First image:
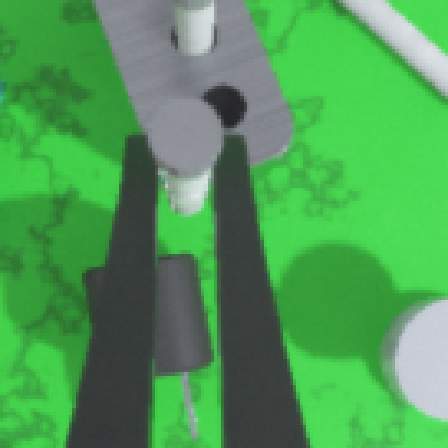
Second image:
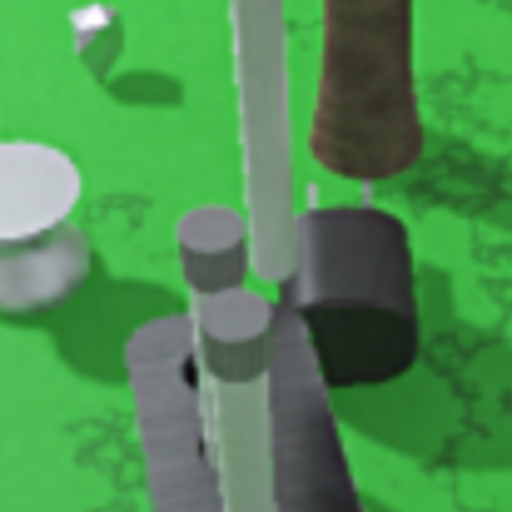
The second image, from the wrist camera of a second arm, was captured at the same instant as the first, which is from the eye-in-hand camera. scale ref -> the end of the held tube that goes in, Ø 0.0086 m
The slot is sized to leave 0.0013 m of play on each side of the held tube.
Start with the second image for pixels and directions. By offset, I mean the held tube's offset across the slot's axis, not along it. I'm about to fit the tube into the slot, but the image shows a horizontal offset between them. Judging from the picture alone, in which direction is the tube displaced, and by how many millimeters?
Right, 13.5 mm.
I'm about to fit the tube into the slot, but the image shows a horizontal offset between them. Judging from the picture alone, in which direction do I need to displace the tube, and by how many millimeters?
Left, 13.5 mm.
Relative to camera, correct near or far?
Near
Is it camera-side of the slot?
No.
